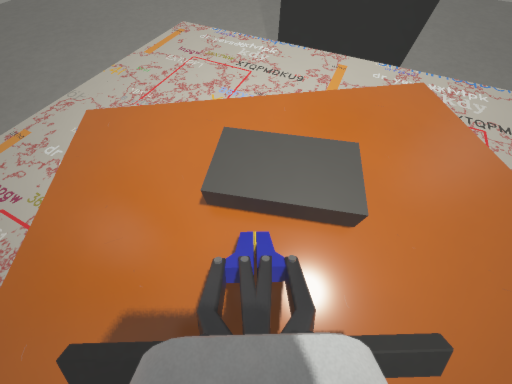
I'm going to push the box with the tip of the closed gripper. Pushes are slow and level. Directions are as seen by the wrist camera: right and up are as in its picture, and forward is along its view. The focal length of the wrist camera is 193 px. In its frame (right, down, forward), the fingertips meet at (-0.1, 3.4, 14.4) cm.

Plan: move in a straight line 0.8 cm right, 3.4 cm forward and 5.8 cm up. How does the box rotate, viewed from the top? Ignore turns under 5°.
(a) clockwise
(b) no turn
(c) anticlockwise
a

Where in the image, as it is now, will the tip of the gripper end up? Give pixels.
(263, 166)

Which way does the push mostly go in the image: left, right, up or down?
up

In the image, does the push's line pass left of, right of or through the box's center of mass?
Left of it
